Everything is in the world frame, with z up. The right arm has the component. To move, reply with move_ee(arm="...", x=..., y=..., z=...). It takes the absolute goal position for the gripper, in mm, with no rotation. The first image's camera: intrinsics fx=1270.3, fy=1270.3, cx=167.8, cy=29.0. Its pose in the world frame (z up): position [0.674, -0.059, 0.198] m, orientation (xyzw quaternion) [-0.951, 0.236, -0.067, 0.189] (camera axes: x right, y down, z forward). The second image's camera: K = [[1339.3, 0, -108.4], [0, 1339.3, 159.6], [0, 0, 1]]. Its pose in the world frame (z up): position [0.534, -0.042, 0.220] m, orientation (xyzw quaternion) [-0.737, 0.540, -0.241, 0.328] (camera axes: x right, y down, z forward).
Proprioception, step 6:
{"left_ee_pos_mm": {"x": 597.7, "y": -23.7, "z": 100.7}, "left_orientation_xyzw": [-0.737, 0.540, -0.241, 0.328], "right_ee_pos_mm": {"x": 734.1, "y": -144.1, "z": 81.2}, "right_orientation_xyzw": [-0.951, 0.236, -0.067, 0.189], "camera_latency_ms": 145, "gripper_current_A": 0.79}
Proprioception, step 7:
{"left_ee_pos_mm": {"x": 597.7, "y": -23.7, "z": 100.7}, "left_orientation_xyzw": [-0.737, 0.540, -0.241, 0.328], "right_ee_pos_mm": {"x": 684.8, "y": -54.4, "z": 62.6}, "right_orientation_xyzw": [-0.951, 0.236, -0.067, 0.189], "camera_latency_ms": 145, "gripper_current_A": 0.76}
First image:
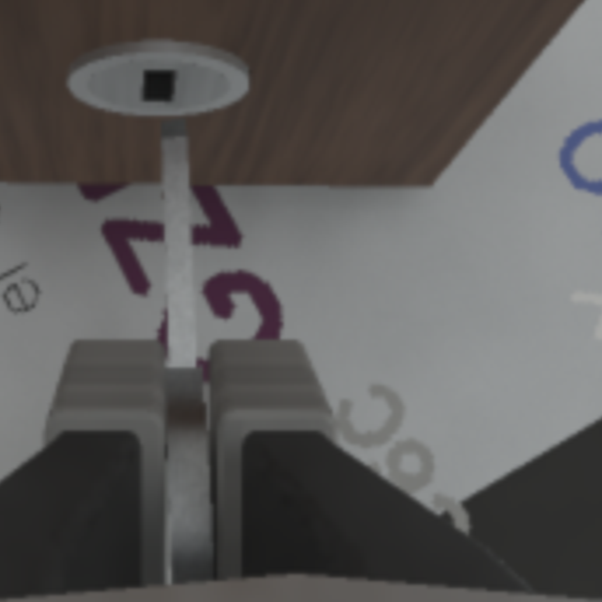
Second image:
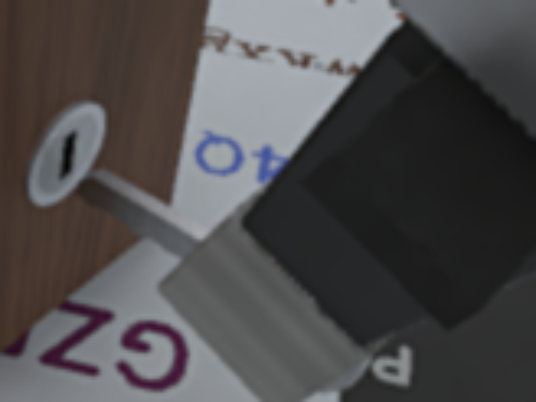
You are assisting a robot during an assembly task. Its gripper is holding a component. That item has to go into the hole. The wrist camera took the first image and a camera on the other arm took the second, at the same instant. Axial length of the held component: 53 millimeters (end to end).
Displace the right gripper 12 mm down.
move_ee(arm="right", x=684.8, y=-54.4, z=50.6)

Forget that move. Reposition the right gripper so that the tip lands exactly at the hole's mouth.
move_ee(arm="right", x=684.2, y=-51.7, z=68.7)
